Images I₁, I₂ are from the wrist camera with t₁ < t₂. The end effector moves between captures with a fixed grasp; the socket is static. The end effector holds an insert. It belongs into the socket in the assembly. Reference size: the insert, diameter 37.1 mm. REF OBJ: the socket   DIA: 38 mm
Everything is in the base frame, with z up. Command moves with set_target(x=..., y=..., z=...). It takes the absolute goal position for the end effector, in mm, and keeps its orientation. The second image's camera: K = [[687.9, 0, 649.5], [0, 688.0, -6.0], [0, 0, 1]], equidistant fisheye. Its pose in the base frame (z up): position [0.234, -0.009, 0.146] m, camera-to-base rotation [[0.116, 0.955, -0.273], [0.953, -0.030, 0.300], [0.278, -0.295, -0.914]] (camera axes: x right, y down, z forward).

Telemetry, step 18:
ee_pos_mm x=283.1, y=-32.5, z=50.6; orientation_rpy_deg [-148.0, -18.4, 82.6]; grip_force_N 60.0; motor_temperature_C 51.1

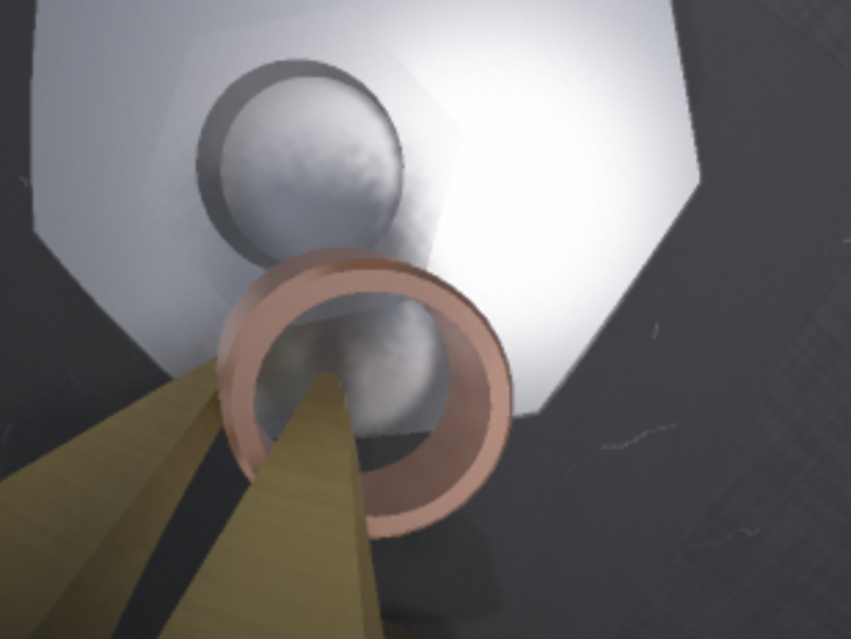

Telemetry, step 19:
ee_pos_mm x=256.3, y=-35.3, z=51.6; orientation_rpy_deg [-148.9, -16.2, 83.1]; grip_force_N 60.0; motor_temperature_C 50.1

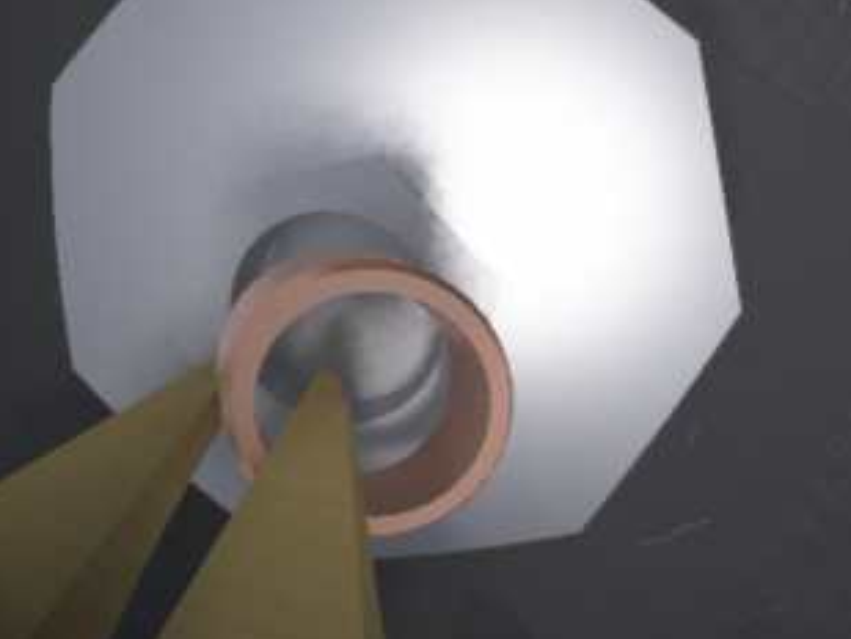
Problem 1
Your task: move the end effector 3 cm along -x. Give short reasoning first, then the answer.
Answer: Now at x=256.3, y=-35.3, z=51.6
Move by x=-30.0, y=0.0, z=0.0
x: 256.3 - 30.0 = 226.3
y: -35.3 + 0.0 = -35.3
z: 51.6 + 0.0 = 51.6
Answer: set_target(x=226.3, y=-35.3, z=51.6)
